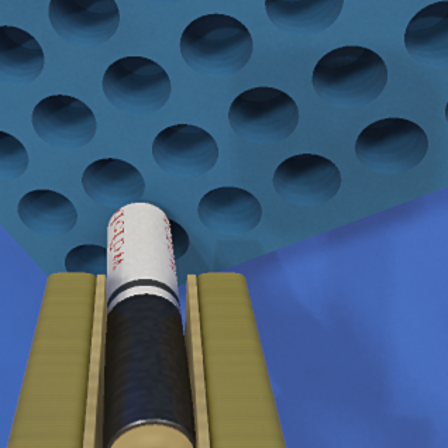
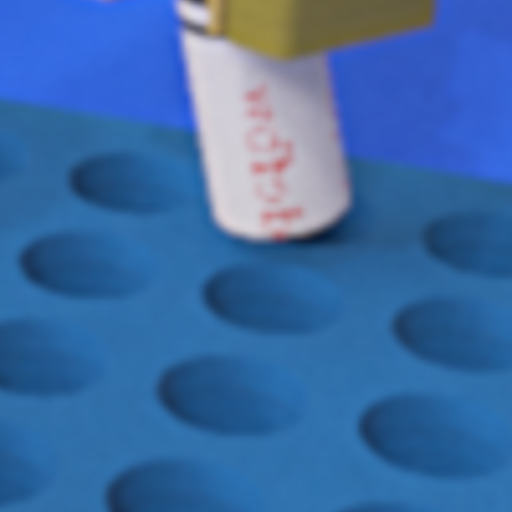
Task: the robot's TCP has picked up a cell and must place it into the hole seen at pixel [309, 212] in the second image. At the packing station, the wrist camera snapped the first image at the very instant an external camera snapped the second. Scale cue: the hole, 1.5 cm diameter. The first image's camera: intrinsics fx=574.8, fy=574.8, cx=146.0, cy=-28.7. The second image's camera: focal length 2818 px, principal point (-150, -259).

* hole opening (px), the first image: (158, 240)
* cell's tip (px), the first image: (138, 228)
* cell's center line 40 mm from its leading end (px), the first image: (147, 394)
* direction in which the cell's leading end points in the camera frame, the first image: [-0.05, -0.24, 0.97]
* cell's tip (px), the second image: (282, 206)
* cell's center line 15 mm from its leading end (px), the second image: (260, 80)
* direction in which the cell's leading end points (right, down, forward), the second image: [0.20, 0.94, 0.29]
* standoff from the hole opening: 5 mm
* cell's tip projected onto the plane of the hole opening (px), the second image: (279, 251)
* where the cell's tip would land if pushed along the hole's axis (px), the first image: (141, 210)
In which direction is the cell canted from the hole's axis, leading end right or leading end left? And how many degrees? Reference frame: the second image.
right, 12 deg
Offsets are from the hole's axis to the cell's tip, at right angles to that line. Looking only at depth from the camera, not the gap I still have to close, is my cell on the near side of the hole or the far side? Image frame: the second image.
It's on the near side.
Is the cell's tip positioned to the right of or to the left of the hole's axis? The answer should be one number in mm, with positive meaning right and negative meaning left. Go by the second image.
-3
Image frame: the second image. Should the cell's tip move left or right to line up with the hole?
right
